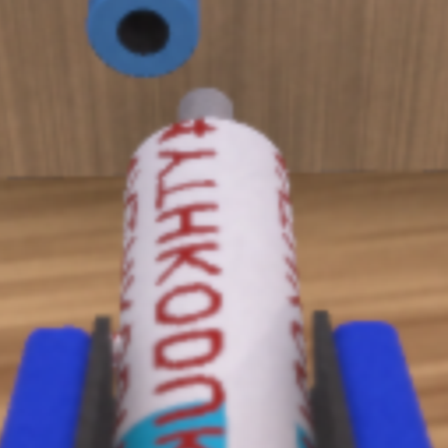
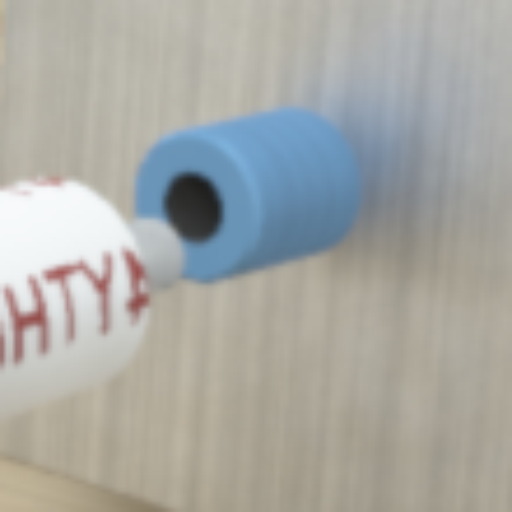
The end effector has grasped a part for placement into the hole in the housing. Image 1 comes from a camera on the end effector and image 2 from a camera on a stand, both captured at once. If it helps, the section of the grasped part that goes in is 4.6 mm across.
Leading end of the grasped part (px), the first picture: (205, 109)
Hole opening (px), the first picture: (143, 32)
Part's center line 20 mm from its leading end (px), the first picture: (209, 279)
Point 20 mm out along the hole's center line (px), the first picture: (138, 175)
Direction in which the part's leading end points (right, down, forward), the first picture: [-0.03, -0.77, 0.64]
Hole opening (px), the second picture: (193, 207)
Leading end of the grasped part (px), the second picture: (154, 253)
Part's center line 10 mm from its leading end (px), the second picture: (54, 285)
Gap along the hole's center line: 11.5 mm
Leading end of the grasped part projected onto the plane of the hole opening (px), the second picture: (263, 225)
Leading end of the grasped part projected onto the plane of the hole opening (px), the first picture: (204, 31)
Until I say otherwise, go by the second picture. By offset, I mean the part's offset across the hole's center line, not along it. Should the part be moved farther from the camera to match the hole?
Yes
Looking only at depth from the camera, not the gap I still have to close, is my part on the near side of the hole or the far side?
It's on the near side.
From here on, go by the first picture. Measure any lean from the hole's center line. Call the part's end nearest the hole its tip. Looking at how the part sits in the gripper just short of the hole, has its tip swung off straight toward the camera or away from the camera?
Its tip has swung 2° toward the camera.
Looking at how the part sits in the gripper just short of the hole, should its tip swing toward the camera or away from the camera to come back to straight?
Its tip should swing 2° away from the camera.
